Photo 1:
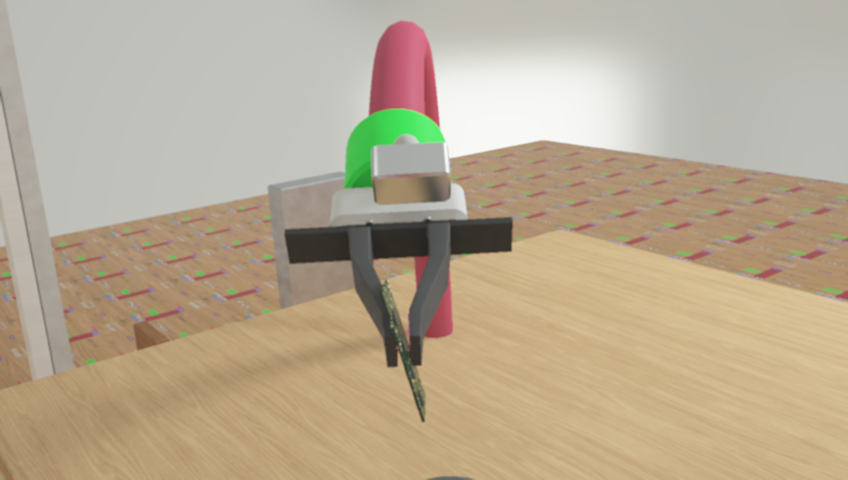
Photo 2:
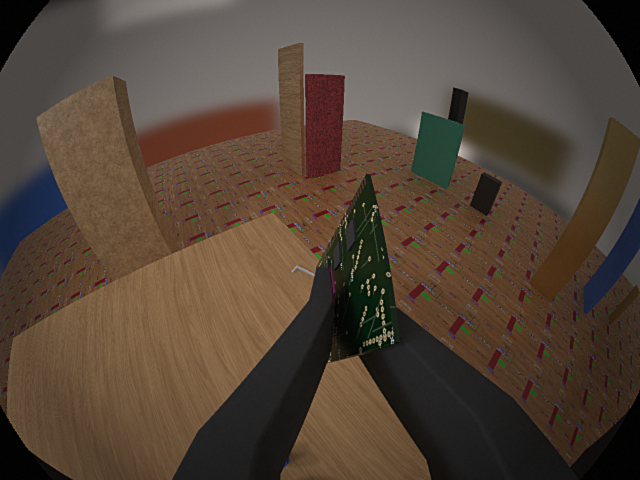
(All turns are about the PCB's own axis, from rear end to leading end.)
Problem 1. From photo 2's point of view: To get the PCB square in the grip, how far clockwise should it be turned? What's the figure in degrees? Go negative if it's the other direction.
-15
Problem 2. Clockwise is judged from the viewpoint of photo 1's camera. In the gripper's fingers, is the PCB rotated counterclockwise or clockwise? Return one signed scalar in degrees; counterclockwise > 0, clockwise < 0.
15
